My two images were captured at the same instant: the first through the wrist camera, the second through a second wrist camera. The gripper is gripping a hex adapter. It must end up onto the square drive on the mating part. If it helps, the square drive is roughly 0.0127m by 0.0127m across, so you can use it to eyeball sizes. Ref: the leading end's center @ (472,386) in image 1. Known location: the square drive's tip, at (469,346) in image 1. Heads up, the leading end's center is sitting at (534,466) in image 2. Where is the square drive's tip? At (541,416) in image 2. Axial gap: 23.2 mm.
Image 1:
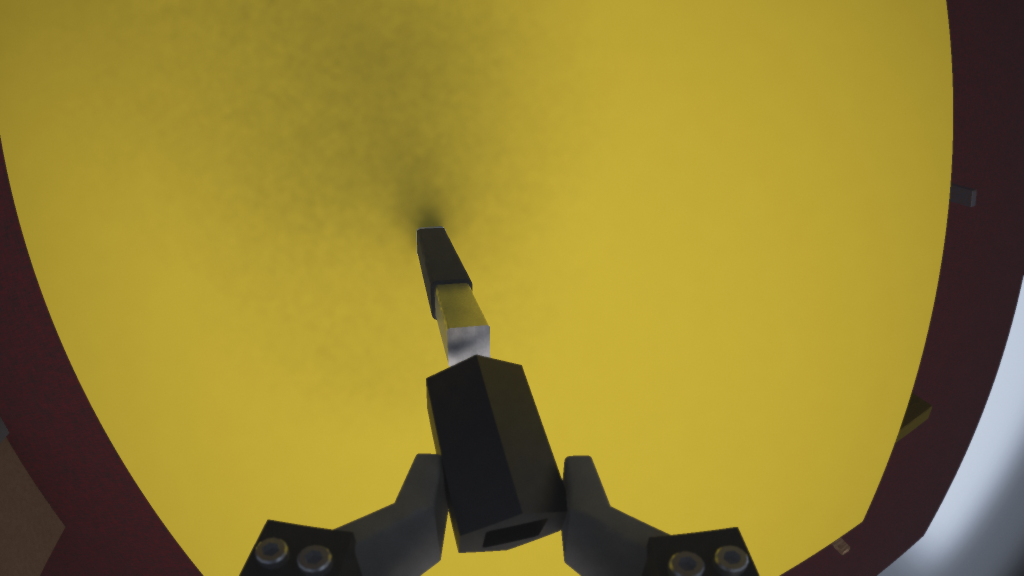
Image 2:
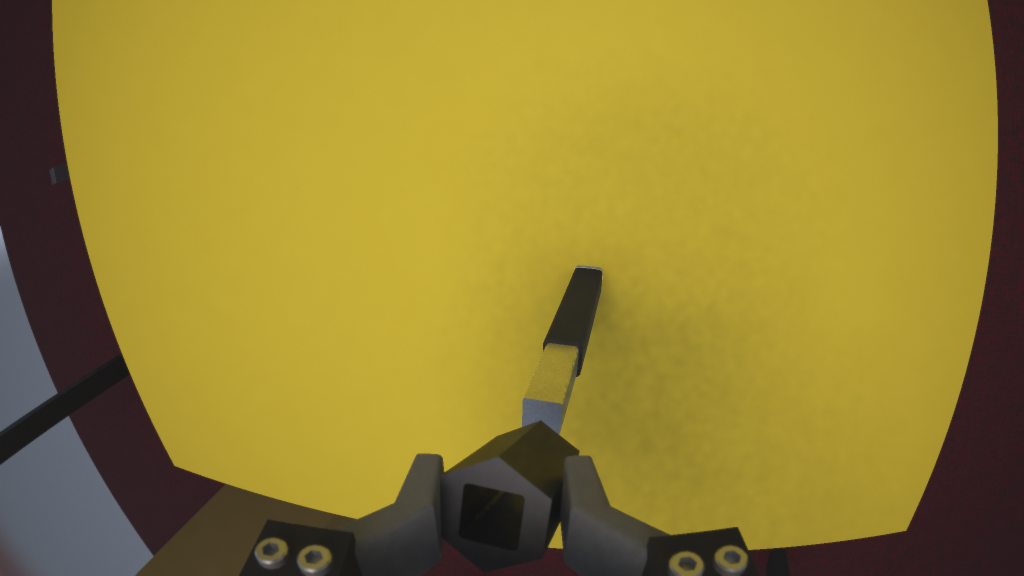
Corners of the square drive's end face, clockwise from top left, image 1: (446,328), (490,324), (490,363), (448,367)
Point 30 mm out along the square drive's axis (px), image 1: (489,400)
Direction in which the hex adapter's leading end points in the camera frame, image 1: [-0.26, -0.69, 0.68]
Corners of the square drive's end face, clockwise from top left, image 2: (522,397), (562,403), (559,435), (521,429)
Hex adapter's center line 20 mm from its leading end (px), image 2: (515,488)
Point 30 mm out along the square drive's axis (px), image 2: (518,479)
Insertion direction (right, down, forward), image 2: [0.25, -0.35, 0.90]
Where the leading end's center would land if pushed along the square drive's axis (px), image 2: (550,418)
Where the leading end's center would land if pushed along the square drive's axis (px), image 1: (459,346)
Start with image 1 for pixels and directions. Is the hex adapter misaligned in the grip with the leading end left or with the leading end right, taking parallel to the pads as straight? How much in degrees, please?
16 degrees left
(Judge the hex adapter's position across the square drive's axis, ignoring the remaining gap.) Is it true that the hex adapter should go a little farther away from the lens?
Yes
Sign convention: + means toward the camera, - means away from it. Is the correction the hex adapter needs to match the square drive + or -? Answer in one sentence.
The correction is -.
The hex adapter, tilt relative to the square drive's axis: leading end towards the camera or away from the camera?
Towards
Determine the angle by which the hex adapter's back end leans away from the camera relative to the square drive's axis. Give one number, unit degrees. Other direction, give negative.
25
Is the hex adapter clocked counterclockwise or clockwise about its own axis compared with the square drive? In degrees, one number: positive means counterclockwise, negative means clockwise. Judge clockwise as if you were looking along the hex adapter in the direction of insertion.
1
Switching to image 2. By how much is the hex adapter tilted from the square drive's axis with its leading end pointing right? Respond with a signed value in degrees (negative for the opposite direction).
8
